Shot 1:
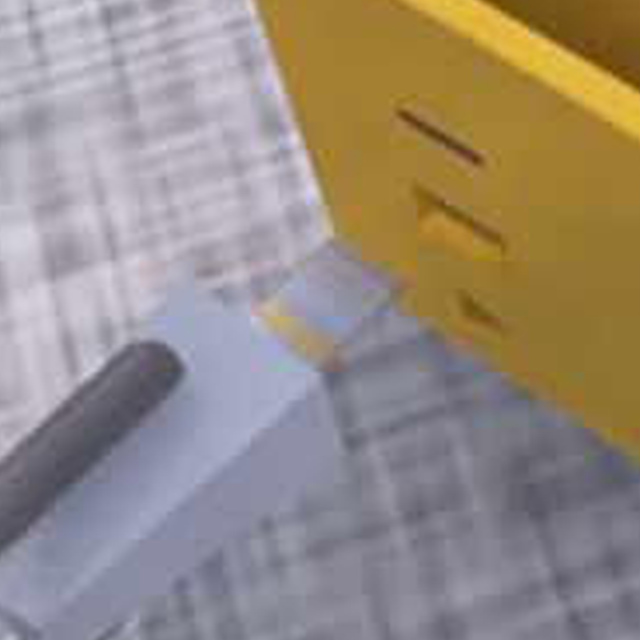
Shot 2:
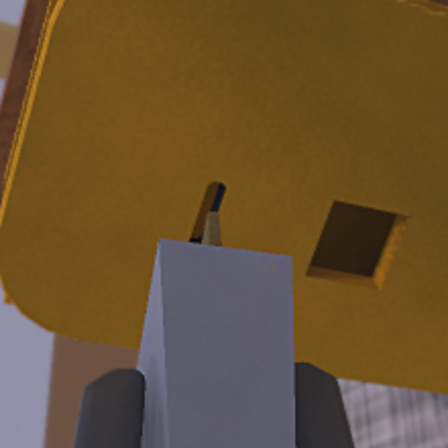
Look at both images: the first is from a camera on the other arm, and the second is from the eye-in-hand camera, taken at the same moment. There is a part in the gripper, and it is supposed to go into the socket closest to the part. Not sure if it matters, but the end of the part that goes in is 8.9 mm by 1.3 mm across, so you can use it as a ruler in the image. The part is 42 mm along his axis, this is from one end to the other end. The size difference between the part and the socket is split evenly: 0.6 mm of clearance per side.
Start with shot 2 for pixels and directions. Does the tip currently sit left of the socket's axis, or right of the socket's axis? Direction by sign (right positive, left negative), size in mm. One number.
-1.2
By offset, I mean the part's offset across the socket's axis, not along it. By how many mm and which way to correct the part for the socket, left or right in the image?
1.2 mm right
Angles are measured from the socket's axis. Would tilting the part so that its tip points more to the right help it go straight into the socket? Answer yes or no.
no
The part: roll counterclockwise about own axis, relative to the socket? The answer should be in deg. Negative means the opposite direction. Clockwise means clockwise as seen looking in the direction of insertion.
8
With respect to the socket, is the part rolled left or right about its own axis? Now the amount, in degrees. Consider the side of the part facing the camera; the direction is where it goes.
8° left
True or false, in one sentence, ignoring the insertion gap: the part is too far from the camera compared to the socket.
False, it is not too far from the camera.
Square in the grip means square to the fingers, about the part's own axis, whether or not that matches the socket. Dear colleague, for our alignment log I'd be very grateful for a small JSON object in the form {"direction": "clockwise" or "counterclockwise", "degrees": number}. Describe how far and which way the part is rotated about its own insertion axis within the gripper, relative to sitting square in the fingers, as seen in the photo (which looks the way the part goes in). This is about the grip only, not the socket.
{"direction": "clockwise", "degrees": 11}
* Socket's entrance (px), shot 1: (440, 137)
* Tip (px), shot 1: (371, 261)
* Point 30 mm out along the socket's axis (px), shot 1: (239, 395)
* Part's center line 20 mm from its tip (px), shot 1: (207, 419)
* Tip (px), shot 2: (207, 244)
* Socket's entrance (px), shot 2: (207, 216)
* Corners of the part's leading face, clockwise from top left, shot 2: (207, 210), (219, 212), (206, 276), (195, 274)
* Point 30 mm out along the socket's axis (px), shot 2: (265, 366)
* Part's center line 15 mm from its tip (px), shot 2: (210, 334)
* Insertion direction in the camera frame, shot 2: [-0.18, -0.31, 0.93]
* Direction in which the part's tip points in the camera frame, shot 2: [-0.02, -0.36, 0.93]
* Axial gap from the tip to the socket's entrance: 14.6 mm
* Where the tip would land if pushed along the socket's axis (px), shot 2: (186, 187)
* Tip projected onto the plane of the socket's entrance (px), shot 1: (466, 137)
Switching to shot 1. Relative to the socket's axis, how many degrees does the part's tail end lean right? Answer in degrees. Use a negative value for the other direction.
-8
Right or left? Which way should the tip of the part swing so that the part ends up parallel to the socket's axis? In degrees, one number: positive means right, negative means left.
-8
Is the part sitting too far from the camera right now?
No
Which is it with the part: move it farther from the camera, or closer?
Move it farther from the camera, 4.9 mm.
